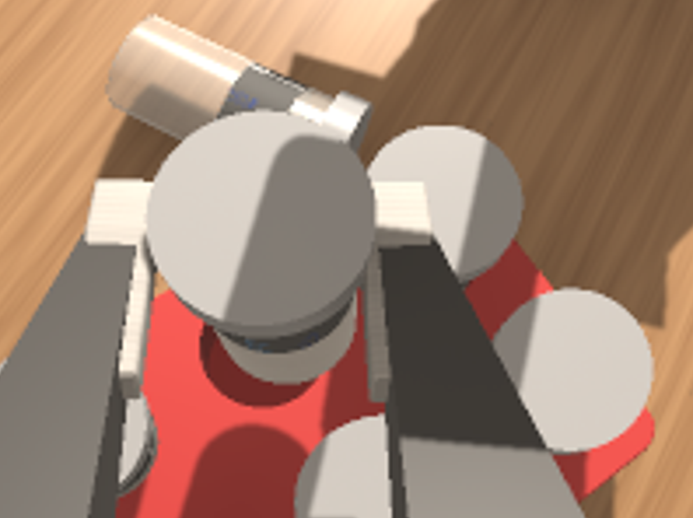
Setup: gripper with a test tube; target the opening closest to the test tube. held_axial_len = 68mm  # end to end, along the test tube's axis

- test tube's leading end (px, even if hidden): (287, 318)
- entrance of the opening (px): (262, 346)
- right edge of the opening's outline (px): (326, 346)
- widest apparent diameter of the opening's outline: 127 px
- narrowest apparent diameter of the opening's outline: 120 px
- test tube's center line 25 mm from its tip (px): (279, 288)
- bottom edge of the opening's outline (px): (262, 407)
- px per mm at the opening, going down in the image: 4.0
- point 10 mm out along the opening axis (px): (261, 338)

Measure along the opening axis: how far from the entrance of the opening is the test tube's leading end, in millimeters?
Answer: Hard to tell when looking along the axis: roughly 18 to 43 mm. A look from the side would settle it.
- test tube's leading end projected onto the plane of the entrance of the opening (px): (287, 344)
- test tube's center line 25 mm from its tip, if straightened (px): (287, 291)

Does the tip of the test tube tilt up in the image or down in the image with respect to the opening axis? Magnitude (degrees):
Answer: 1 deg down

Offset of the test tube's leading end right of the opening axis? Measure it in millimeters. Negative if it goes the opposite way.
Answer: 6

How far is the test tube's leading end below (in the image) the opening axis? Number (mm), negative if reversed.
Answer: -1

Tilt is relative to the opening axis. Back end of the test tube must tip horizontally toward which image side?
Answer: Right

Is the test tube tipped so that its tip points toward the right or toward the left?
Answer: Its tip points toward the right.
